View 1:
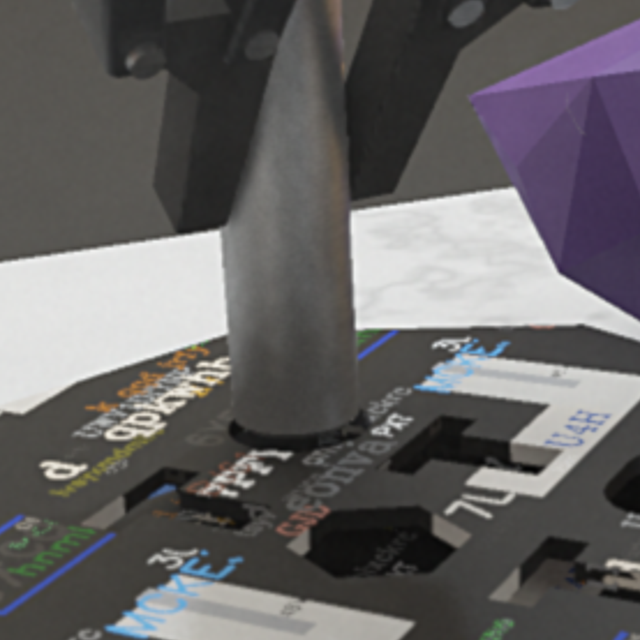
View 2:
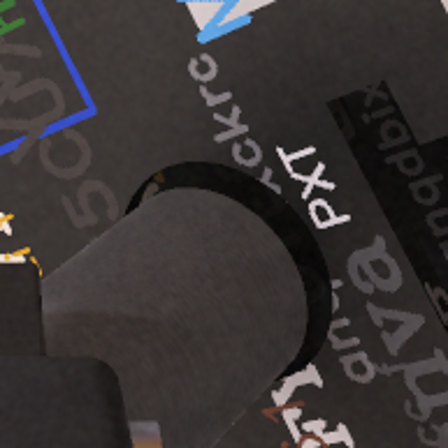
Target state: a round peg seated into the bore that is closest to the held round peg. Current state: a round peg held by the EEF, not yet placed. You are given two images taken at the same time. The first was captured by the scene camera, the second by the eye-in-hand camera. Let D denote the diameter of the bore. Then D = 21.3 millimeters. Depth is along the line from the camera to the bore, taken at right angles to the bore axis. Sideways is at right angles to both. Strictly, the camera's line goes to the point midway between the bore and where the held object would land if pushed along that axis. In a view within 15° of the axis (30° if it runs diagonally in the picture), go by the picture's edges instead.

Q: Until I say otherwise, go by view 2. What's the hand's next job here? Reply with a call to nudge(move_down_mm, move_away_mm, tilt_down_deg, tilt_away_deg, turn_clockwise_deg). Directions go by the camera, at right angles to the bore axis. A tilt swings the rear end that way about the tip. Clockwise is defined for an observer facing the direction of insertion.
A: nudge(-0.2, -0.2, 0, 0, 0)
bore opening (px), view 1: (299, 424)
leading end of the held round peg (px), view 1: (297, 418)
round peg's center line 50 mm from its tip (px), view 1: (276, 81)
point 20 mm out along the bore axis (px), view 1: (291, 296)
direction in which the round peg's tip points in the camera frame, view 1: [0.08, 0.91, 0.40]
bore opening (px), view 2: (222, 272)
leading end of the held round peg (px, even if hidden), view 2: (216, 280)
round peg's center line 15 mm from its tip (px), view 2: (131, 358)
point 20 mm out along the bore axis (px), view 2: (106, 377)
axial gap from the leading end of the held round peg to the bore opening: 0.11 cm
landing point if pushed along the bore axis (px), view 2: (222, 275)
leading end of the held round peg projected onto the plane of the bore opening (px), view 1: (297, 425)

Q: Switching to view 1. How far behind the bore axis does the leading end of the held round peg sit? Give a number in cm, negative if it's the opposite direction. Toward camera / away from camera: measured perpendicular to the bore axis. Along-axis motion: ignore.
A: -0.01
